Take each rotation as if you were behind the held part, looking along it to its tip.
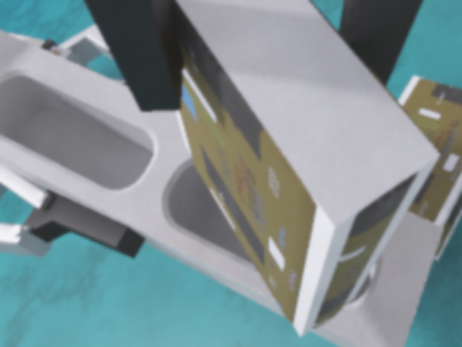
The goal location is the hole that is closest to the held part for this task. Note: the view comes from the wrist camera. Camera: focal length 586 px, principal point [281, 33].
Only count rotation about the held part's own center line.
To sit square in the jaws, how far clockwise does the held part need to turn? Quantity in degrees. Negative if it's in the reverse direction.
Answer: 31
